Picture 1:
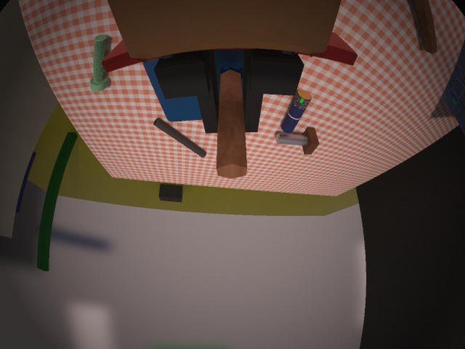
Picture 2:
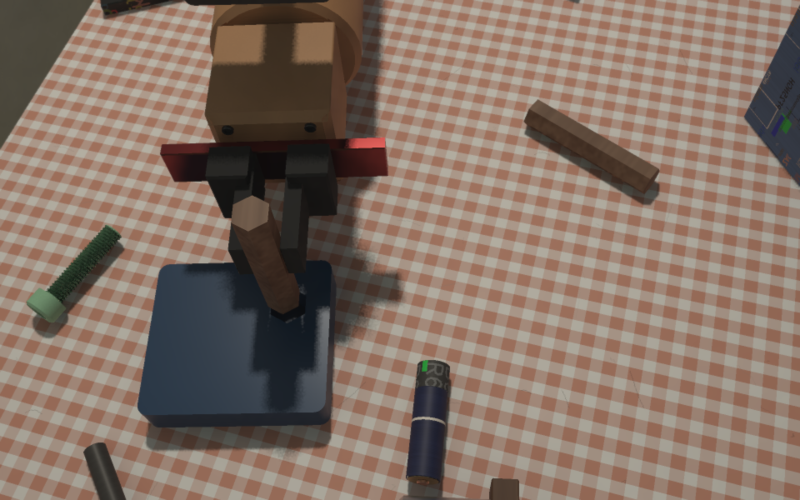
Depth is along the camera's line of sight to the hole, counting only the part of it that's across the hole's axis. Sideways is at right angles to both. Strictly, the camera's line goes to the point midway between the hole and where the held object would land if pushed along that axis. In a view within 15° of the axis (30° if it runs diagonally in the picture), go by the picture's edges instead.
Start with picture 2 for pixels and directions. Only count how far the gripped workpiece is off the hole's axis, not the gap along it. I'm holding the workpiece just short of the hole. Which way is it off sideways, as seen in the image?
Left.

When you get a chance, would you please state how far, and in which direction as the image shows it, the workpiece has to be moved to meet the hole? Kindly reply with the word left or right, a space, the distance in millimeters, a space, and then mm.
right 0.7 mm

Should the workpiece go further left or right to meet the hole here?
right
